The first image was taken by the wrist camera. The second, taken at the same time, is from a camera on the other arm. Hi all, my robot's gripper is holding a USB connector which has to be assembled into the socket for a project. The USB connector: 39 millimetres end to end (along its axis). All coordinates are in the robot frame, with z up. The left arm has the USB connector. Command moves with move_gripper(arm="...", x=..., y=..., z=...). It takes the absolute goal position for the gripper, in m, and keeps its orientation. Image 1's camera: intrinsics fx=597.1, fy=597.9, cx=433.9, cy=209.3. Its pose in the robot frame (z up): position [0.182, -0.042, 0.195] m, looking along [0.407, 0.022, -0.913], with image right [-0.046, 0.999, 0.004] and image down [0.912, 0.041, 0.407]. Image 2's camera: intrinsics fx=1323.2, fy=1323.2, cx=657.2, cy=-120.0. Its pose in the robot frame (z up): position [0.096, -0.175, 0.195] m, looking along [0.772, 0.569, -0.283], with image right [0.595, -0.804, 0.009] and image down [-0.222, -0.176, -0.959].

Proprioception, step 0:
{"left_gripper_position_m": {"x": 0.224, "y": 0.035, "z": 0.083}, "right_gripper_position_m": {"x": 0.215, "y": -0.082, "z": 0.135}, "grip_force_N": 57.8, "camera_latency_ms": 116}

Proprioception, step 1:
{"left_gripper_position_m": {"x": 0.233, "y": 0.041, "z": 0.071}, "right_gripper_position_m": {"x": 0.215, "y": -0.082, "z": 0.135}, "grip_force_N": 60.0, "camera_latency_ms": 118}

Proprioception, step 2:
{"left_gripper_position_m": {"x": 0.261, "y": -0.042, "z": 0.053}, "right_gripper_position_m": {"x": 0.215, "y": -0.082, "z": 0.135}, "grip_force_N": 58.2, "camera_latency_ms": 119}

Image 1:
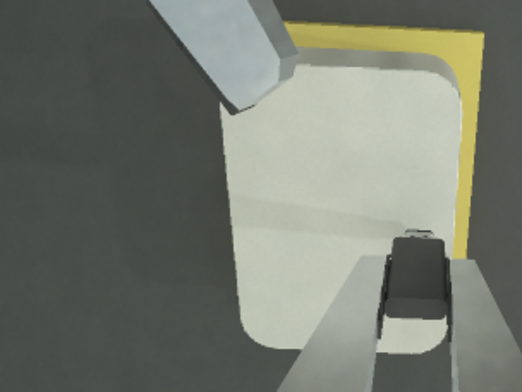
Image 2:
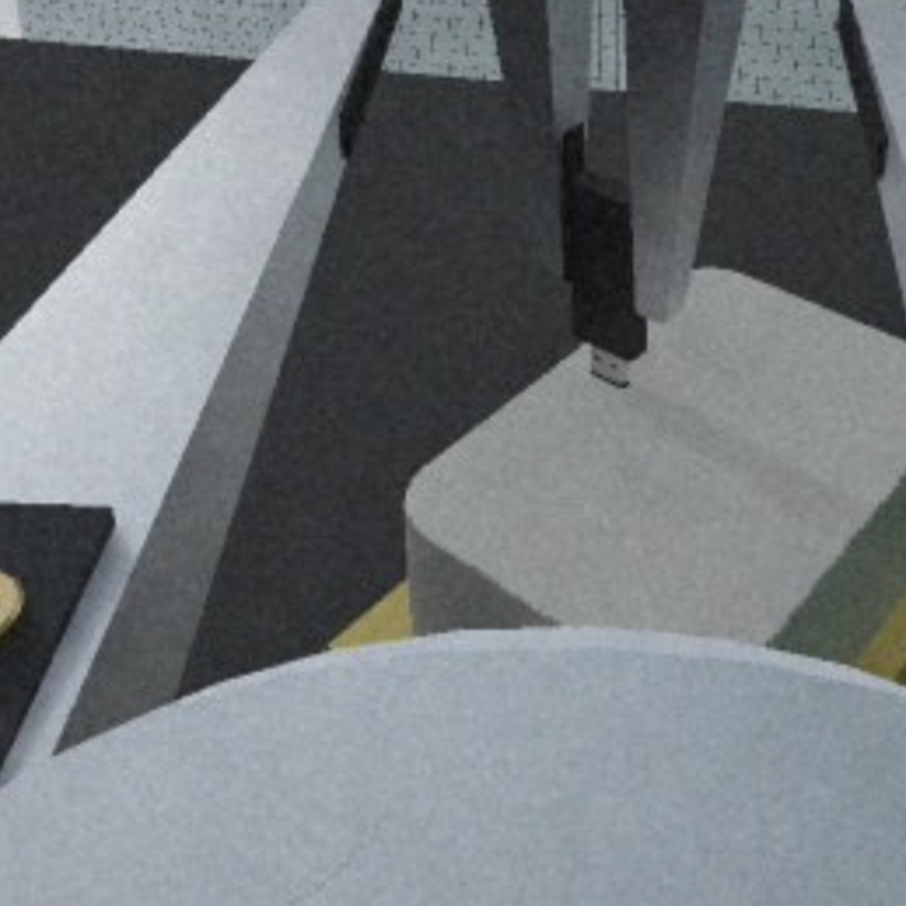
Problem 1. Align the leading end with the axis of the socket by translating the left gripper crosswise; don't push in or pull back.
move_gripper(arm="left", x=0.261, y=-0.042, z=0.053)

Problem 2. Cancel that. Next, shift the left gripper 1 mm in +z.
move_gripper(arm="left", x=0.261, y=-0.042, z=0.054)
